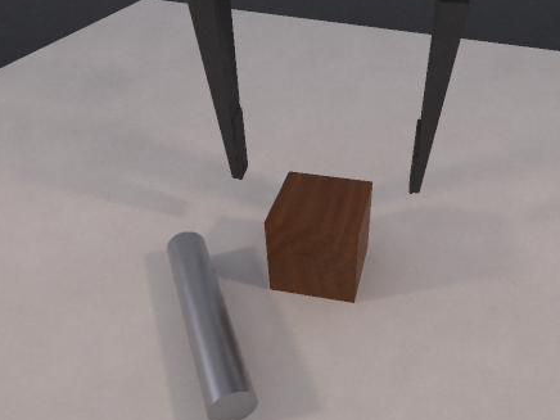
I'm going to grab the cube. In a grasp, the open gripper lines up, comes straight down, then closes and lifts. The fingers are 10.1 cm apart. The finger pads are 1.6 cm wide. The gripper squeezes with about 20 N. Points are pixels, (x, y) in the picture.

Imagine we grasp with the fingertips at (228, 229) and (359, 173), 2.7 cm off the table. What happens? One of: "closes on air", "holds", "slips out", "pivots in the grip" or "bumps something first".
slips out
